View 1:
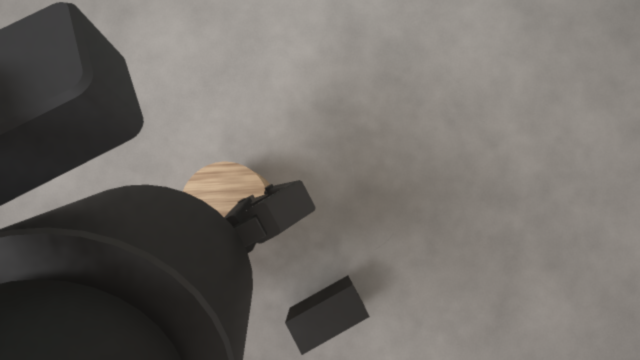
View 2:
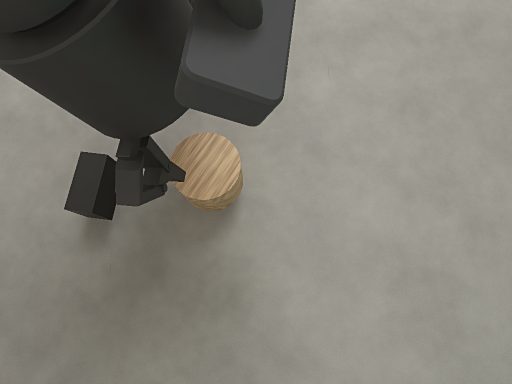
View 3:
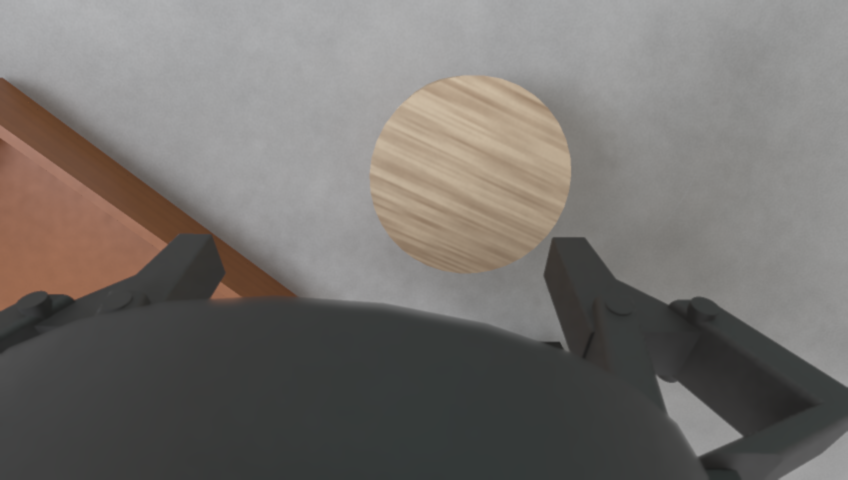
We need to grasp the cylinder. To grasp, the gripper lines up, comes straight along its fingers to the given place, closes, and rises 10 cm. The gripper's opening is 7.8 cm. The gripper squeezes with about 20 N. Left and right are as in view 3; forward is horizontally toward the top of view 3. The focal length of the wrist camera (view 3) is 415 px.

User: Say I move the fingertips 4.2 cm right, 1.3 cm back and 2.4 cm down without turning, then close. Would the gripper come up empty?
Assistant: Yes
